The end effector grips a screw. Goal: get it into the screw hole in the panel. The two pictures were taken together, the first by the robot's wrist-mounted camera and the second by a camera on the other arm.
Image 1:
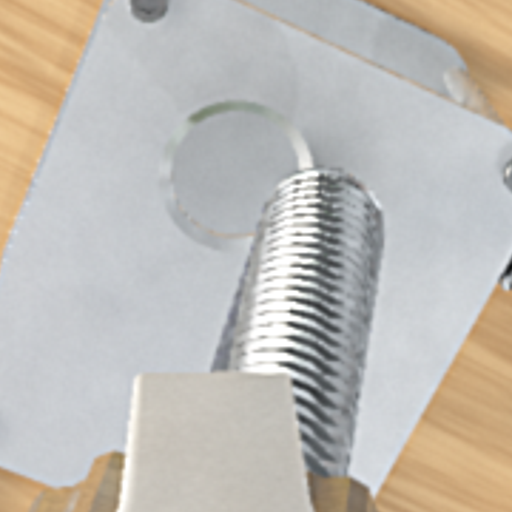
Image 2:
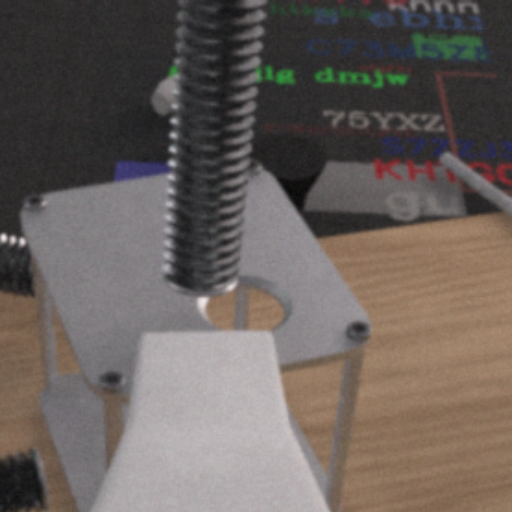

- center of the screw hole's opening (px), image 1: [236, 178]
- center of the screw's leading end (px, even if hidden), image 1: [323, 223]
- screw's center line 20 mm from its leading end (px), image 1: [310, 279]
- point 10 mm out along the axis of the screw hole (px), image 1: [237, 196]
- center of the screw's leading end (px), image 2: [199, 281]
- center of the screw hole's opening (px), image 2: [245, 304]
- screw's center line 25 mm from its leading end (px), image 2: [207, 188]
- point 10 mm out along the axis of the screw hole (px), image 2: [247, 274]
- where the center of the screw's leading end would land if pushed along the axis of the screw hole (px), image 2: [198, 319]
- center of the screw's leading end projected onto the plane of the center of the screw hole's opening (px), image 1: [318, 200]

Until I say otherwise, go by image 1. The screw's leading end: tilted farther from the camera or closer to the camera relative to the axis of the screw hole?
closer

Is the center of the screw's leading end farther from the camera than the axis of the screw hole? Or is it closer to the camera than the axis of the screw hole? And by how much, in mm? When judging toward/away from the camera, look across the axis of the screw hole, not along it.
6 mm farther
